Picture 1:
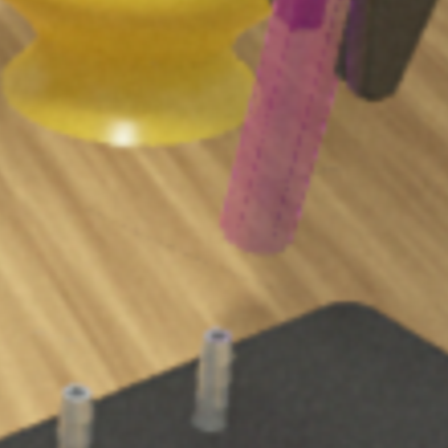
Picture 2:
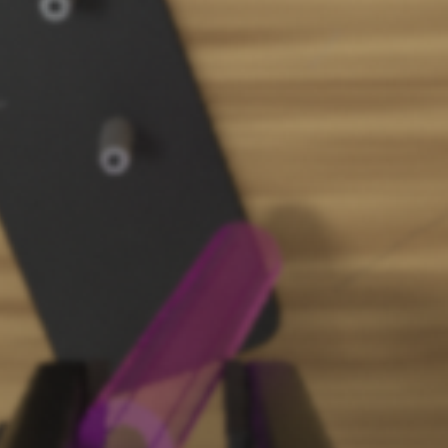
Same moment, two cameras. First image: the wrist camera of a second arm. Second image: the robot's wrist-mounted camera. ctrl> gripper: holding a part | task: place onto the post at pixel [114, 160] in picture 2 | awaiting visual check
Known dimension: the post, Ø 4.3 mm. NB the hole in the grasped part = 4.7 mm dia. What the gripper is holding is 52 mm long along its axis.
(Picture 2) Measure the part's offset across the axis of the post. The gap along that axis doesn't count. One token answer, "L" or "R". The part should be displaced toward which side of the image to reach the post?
L
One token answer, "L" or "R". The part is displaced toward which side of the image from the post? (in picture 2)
R
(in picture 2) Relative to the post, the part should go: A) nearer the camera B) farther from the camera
A
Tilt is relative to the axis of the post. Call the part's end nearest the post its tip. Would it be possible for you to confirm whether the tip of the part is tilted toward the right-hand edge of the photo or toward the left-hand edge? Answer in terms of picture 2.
It is tilted toward the right-hand edge.
